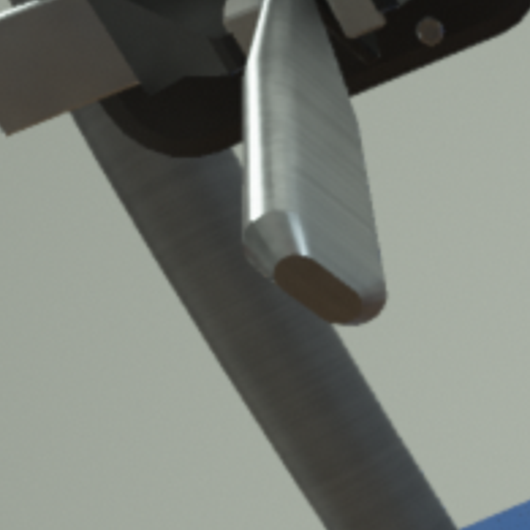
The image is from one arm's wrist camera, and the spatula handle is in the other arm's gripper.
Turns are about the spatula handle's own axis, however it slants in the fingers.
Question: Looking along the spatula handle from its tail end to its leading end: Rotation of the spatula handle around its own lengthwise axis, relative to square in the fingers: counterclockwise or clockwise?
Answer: clockwise
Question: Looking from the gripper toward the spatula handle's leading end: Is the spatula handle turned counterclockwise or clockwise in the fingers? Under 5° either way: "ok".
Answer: clockwise
